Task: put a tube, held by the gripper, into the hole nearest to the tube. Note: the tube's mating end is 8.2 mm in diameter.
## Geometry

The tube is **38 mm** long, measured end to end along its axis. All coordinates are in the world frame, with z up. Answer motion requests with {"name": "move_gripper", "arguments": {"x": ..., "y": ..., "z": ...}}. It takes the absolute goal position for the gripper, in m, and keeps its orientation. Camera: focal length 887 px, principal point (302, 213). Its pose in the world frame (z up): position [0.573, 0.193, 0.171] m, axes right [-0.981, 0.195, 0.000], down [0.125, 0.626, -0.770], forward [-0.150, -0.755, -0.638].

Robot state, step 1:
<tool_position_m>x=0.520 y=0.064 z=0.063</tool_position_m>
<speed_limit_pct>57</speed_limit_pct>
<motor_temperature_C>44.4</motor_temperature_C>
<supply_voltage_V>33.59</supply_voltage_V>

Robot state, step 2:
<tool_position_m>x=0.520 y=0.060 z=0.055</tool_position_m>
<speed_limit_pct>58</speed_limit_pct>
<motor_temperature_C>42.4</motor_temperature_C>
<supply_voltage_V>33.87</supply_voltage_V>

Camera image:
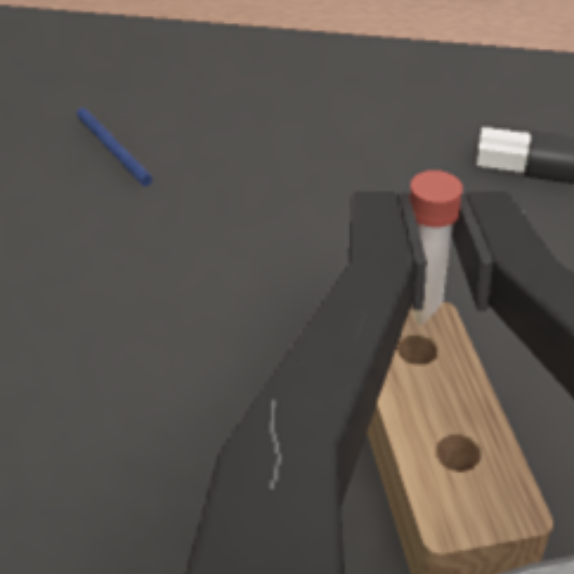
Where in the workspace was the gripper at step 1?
x=0.520 y=0.064 z=0.063
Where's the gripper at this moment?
x=0.520 y=0.060 z=0.055
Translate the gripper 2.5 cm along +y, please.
{"name": "move_gripper", "arguments": {"x": 0.520, "y": 0.085, "z": 0.055}}
